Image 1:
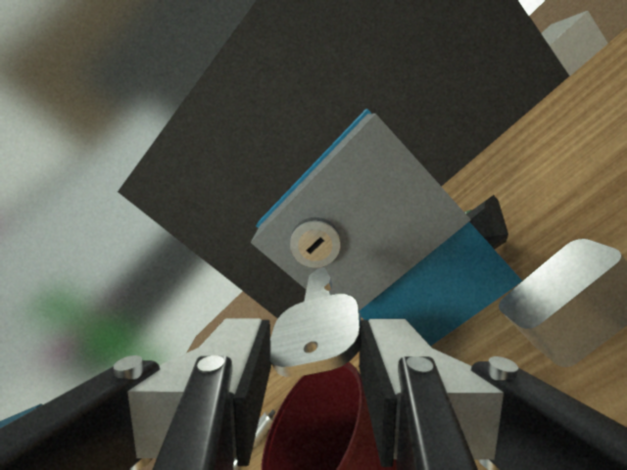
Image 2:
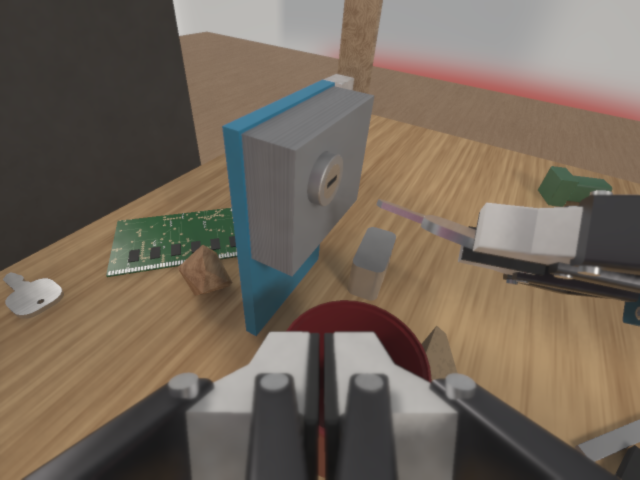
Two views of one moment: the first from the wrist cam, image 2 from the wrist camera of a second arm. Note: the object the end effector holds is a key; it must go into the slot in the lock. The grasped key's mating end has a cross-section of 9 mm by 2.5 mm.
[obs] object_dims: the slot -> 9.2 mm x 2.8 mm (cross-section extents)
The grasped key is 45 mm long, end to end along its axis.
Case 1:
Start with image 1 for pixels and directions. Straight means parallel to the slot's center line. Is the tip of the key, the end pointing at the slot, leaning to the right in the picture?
Yes
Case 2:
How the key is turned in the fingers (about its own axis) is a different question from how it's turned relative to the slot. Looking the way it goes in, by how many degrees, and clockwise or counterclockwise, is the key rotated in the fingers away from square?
It's rotated 20.1° counterclockwise away from square.
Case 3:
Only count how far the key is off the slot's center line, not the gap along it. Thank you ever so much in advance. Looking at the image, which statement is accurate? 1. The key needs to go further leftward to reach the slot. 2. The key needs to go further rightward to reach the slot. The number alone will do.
1
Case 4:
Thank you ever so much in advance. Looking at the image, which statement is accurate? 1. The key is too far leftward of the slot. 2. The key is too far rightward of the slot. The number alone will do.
2
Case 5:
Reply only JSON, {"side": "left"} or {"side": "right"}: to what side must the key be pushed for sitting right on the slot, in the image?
{"side": "left"}
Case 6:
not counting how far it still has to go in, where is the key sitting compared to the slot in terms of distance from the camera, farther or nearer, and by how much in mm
farther, 1 mm
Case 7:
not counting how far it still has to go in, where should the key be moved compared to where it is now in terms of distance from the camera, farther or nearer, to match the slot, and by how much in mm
nearer, 1 mm
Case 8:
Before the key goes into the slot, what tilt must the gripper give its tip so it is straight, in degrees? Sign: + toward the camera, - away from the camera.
-3.3°
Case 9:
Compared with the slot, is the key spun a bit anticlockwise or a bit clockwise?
clockwise
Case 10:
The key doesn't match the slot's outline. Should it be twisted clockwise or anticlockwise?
anticlockwise
